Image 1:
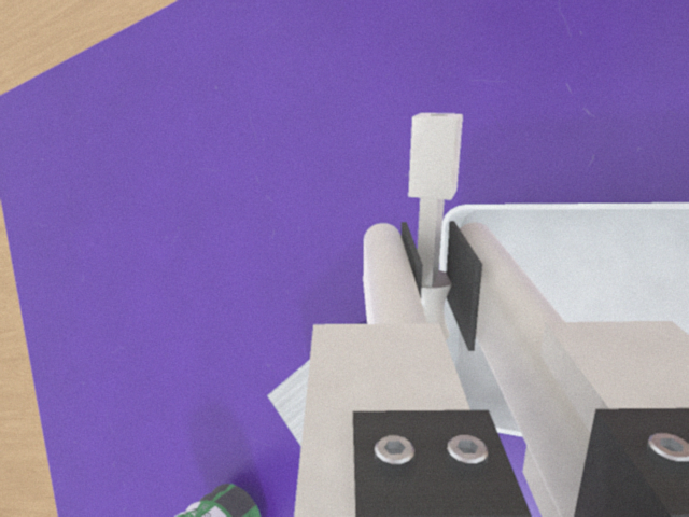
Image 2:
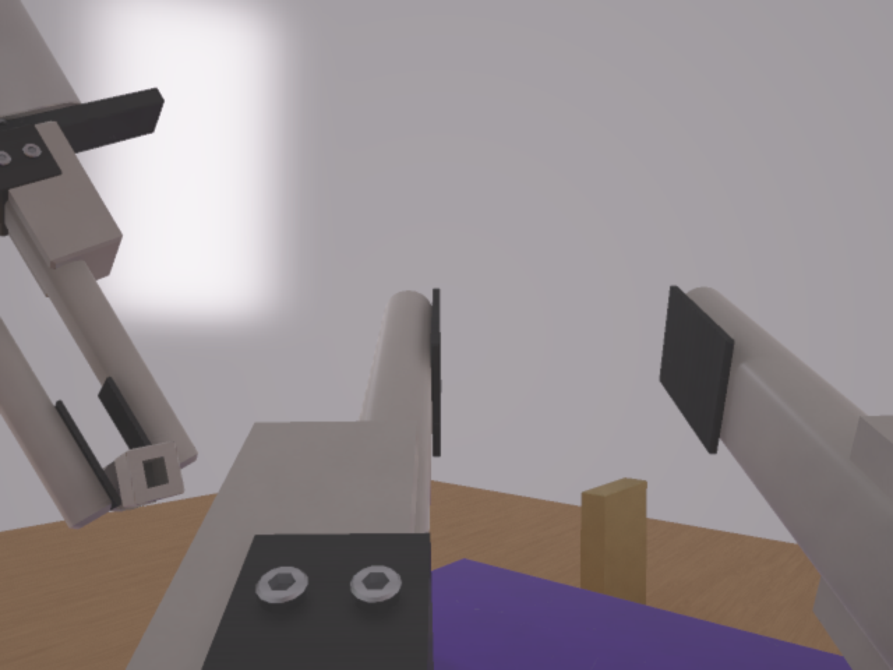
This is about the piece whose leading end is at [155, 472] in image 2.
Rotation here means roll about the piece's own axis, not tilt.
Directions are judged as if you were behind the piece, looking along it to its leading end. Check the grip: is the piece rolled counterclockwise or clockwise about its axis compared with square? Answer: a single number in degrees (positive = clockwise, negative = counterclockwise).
-18

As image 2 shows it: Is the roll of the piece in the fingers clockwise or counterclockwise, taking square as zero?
clockwise

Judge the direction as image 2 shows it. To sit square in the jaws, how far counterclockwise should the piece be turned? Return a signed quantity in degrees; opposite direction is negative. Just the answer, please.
18
